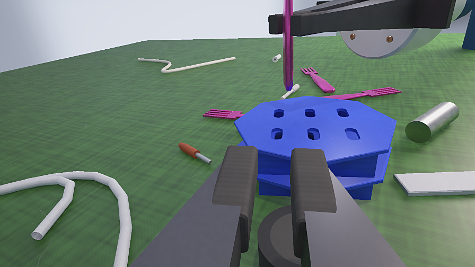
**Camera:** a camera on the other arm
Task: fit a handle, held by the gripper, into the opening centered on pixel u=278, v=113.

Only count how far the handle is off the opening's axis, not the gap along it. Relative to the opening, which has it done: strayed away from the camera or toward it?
away
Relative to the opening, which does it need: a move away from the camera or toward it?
toward
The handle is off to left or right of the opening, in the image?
Right
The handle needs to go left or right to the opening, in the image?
Left
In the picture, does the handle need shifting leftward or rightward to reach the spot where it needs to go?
It needs shifting leftward.
